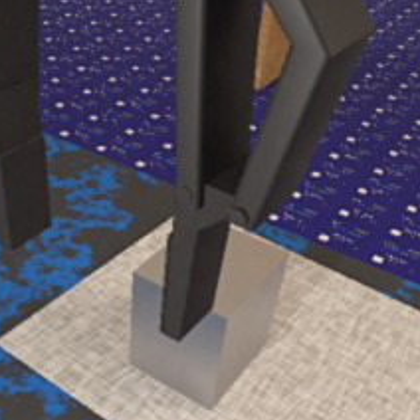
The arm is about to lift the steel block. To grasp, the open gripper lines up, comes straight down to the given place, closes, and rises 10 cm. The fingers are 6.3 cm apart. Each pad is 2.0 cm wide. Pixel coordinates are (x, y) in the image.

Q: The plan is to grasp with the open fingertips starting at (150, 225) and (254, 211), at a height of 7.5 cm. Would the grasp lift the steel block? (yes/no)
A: no
